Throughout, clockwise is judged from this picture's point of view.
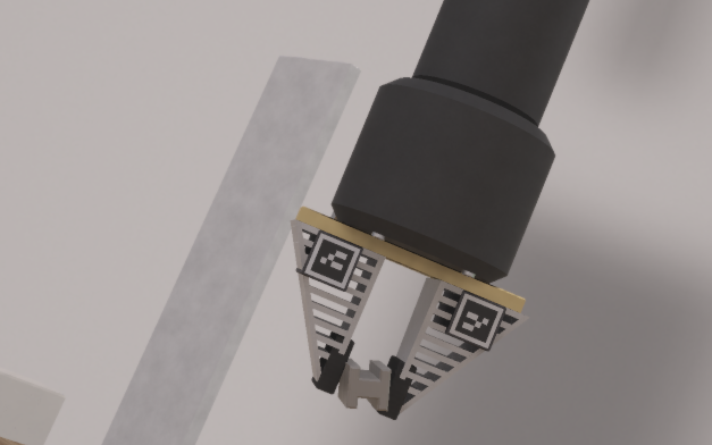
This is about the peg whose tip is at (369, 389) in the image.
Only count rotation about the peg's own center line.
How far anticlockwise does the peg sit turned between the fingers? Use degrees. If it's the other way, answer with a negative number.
18

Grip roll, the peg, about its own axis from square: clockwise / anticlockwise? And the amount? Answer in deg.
Anticlockwise, 18°
